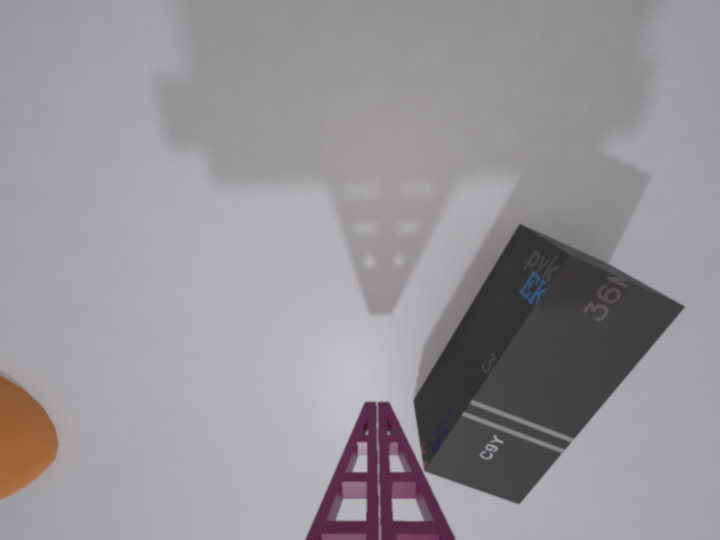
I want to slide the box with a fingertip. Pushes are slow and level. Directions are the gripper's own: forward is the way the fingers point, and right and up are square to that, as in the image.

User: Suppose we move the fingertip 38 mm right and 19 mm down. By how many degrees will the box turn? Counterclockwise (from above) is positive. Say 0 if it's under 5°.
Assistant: 26
